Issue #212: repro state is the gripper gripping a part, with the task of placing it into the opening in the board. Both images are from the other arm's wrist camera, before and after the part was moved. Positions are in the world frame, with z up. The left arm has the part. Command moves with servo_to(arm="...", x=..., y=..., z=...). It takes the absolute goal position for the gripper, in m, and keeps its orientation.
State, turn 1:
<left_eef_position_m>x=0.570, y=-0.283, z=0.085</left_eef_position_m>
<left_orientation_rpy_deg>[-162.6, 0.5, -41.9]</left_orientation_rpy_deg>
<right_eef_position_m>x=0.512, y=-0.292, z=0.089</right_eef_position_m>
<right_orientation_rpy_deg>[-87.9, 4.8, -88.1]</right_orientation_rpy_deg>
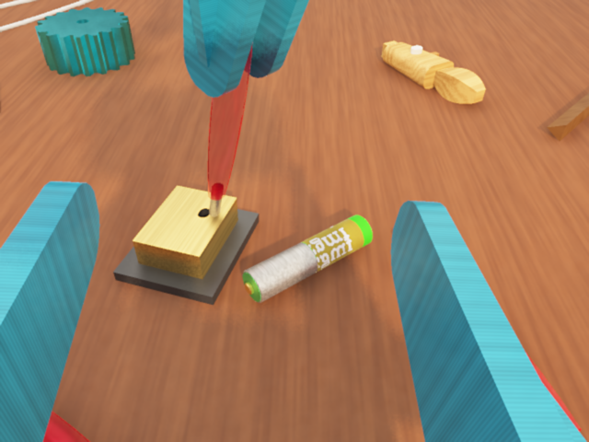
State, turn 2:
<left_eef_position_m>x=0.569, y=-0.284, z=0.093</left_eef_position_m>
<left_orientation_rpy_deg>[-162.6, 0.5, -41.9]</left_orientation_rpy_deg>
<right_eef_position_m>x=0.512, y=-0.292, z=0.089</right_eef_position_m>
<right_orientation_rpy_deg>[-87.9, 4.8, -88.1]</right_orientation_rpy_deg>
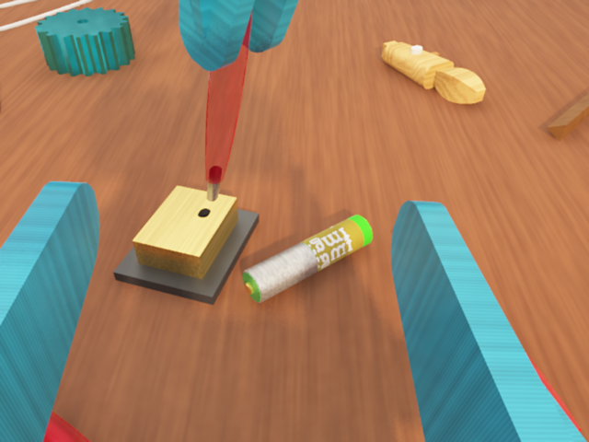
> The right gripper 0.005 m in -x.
servo_to(arm="right", x=0.507, y=-0.292, z=0.089)

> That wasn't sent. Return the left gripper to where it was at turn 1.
servo_to(arm="left", x=0.570, y=-0.283, z=0.085)
